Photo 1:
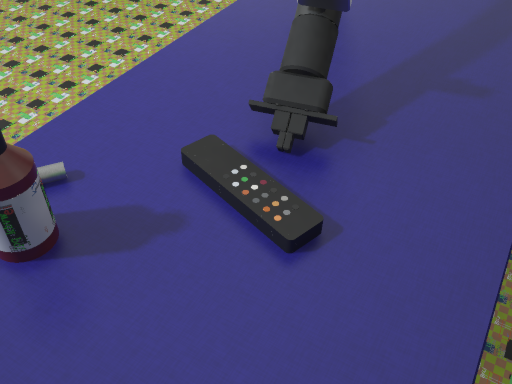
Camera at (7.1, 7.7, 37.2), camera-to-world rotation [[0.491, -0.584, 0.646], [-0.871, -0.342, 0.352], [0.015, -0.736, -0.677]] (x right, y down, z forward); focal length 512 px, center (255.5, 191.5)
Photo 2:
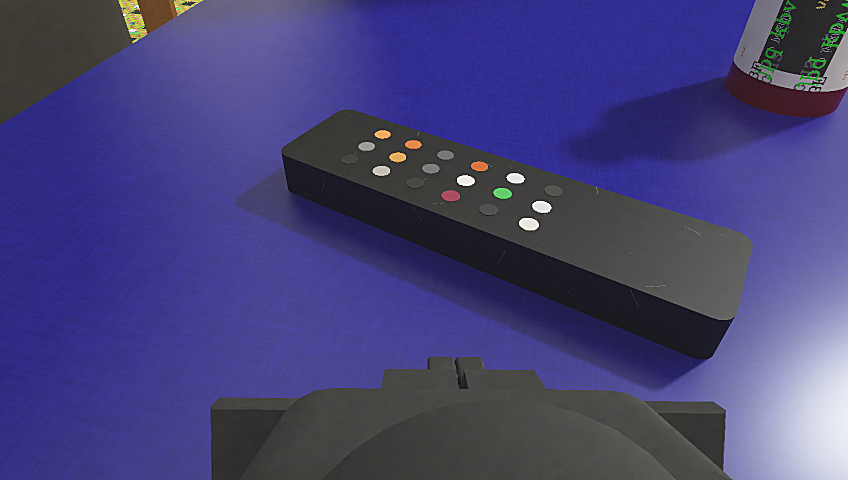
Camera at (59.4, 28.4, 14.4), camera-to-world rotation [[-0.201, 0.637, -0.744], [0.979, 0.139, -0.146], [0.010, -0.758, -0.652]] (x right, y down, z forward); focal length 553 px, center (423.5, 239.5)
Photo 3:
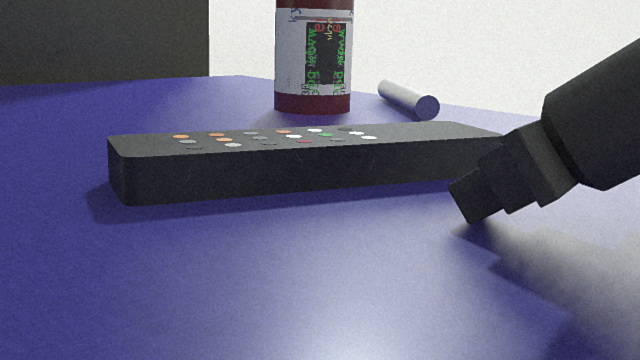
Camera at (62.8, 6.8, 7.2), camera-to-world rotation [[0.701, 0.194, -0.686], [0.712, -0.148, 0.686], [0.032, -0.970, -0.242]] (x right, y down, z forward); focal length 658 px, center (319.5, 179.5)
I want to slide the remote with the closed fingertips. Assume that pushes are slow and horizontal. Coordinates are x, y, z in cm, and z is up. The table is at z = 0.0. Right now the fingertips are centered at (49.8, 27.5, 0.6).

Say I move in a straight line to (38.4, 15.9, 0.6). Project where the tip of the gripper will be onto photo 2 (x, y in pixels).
(252, 142)

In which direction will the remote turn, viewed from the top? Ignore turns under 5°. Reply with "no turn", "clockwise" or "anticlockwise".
no turn
